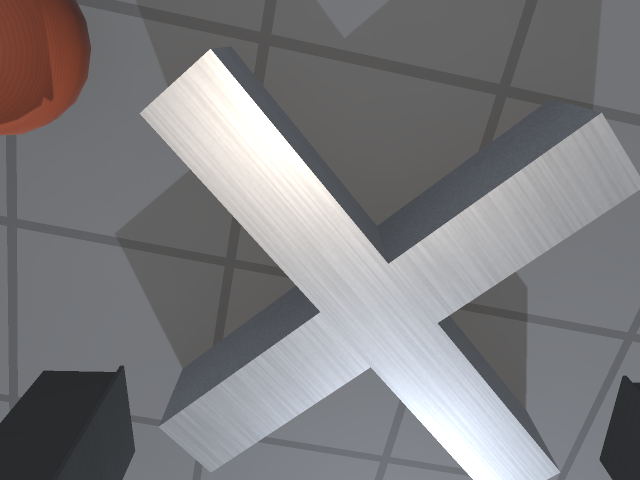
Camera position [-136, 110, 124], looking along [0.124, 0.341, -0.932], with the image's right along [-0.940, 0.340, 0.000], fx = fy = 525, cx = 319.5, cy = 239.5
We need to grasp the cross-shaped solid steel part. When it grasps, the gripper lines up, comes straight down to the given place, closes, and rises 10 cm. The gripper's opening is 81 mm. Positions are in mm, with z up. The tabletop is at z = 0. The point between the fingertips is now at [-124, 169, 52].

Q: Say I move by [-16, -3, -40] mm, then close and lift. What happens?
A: It's held firmly, and lifts cleanly.
